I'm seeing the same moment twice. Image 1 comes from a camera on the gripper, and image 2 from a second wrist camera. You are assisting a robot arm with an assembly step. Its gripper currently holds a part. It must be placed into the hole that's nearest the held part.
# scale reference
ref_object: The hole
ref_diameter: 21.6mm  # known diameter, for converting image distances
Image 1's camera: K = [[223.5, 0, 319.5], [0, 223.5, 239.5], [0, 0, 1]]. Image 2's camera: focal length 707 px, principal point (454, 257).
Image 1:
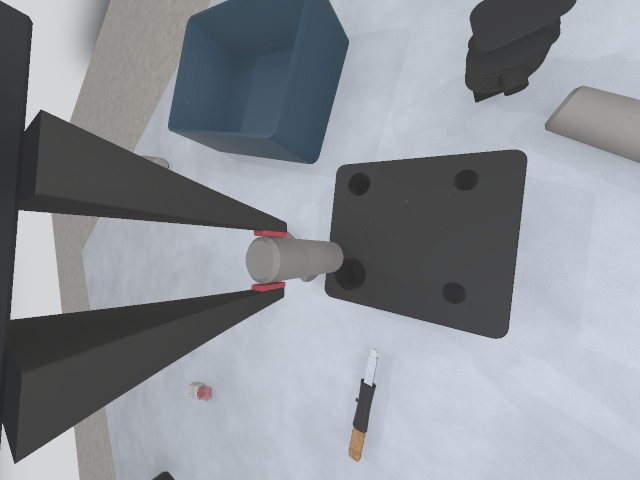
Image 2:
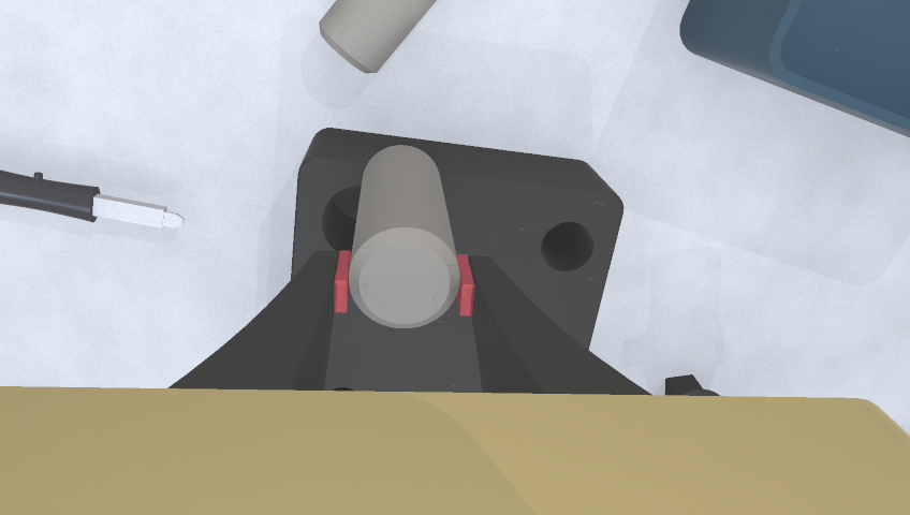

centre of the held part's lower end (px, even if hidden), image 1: (330, 256)
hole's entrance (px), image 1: (349, 273)
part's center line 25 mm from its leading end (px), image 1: (310, 257)
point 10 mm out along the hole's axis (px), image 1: (342, 275)
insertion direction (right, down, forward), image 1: [0.51, 0.04, 0.86]
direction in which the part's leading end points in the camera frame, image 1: [0.51, 0.04, 0.86]
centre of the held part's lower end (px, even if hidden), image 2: (401, 181)
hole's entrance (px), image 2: (361, 223)
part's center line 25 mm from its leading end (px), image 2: (402, 212)
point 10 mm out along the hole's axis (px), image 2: (360, 237)
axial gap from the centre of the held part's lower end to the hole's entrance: 1.7 mm
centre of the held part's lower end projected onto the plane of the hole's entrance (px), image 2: (401, 179)
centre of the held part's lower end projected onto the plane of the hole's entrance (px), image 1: (332, 256)
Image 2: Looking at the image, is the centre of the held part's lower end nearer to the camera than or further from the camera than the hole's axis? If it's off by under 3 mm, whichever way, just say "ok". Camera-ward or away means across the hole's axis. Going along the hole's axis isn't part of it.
nearer
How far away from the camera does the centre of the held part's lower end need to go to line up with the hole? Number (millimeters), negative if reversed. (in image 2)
+13.2
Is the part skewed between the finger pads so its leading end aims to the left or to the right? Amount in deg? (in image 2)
0.0°
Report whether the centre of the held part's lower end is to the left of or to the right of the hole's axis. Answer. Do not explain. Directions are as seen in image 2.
right
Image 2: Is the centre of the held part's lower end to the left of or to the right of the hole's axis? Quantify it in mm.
9.9 mm right
